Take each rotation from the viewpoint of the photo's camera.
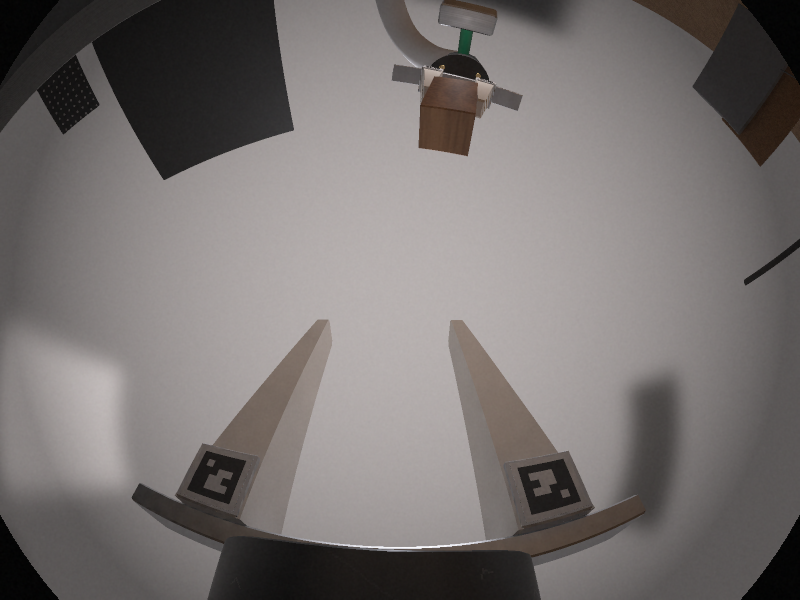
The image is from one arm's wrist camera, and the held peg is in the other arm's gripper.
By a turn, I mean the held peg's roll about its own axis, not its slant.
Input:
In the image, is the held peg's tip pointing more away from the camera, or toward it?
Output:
Toward

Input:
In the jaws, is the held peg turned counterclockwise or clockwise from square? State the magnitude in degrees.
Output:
Counterclockwise, 5°
